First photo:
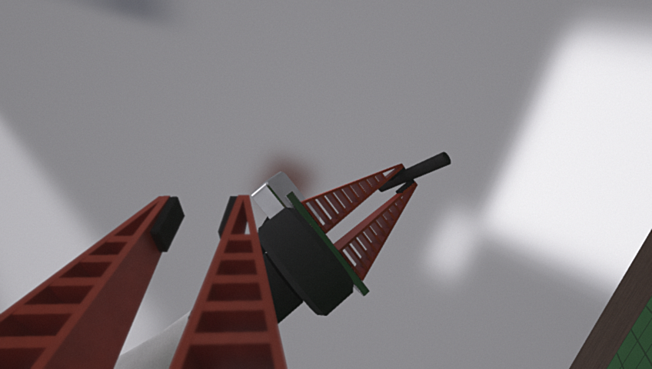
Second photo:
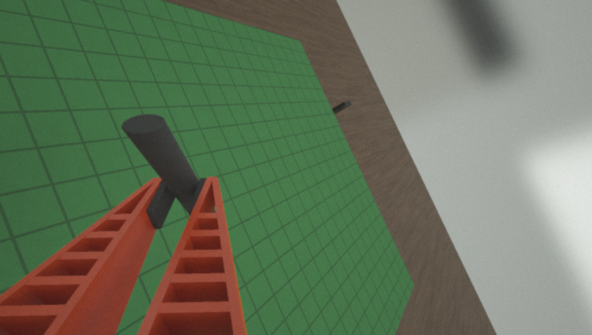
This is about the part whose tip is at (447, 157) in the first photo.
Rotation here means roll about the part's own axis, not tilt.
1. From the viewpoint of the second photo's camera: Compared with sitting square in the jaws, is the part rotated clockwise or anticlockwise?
Anticlockwise
